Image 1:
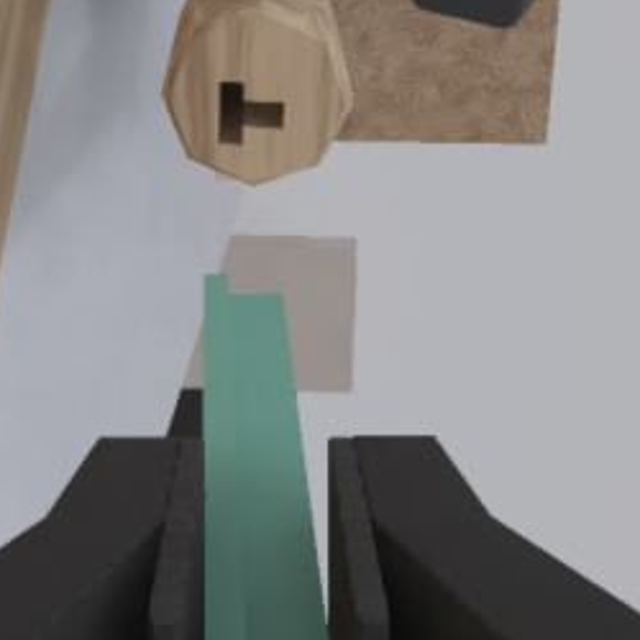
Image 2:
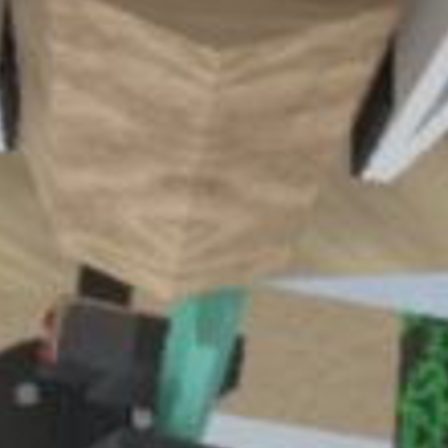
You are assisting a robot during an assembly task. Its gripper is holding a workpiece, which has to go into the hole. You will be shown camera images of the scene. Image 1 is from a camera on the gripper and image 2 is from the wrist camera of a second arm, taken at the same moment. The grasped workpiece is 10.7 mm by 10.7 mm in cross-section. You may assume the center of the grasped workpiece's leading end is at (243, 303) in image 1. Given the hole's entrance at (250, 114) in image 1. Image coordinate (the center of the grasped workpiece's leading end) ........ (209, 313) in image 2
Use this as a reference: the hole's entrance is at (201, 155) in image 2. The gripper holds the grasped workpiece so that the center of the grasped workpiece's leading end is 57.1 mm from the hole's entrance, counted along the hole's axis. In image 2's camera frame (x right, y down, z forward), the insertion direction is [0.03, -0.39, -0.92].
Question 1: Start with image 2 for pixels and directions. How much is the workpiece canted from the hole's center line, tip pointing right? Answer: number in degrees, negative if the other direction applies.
-1

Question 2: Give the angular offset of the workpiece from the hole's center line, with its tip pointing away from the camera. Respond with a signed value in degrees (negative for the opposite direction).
3

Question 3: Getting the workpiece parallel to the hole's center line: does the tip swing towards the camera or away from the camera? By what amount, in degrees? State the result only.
Towards, 3°

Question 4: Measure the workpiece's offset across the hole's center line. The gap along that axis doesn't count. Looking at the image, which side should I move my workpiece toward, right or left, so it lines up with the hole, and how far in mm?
Left, 6.0 mm

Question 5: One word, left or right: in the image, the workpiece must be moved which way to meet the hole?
left

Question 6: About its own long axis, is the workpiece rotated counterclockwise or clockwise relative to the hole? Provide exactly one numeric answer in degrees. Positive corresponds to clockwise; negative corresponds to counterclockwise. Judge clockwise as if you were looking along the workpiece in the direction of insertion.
-4

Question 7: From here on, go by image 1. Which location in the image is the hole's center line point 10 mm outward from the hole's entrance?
(250, 135)

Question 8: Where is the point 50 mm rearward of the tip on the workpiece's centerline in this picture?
(261, 568)

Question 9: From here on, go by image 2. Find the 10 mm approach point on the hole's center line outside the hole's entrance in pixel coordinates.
(194, 190)

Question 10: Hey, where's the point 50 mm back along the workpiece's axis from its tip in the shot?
(185, 408)

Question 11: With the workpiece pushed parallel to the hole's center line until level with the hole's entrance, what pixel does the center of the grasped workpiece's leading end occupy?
(255, 157)

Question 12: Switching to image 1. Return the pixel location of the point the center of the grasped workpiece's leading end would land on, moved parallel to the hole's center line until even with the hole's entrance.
(247, 146)

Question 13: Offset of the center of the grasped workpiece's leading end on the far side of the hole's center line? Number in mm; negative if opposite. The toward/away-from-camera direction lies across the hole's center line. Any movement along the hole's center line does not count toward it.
6.1

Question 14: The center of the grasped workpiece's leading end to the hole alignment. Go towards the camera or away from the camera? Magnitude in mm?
Towards, 6.1 mm
